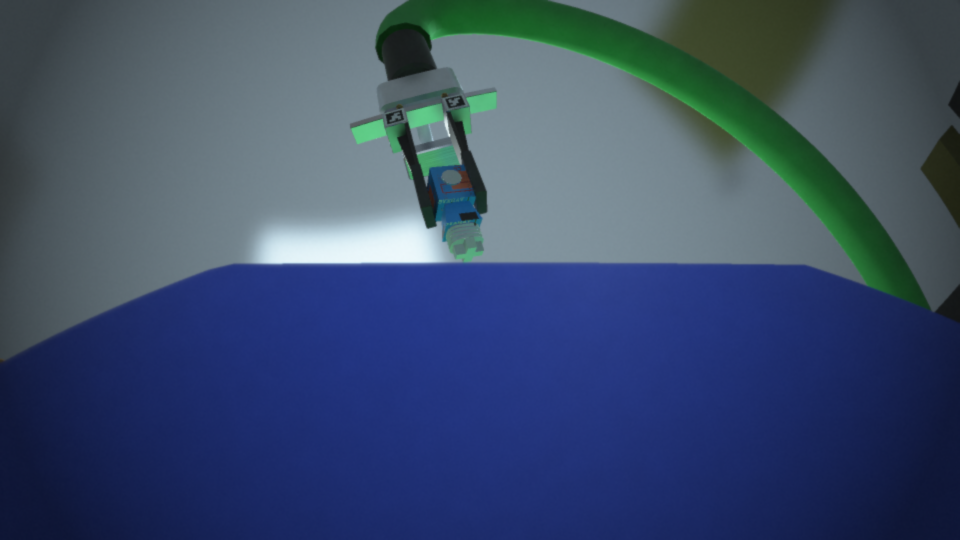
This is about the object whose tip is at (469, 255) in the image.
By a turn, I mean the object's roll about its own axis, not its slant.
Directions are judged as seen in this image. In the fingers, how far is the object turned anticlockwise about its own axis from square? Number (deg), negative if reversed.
-14
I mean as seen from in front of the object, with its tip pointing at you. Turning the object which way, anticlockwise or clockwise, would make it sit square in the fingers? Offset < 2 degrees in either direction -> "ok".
Anticlockwise
